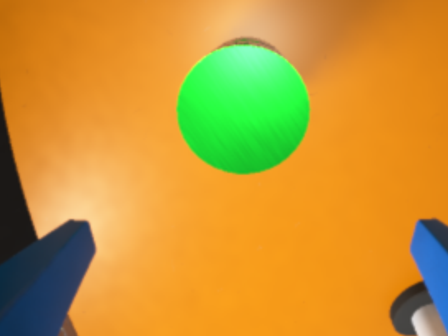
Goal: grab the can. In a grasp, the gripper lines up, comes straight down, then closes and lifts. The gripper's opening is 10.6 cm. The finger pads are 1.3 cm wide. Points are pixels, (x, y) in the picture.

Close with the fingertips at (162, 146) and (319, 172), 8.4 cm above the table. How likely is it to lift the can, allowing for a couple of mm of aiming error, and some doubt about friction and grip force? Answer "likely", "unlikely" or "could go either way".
unlikely
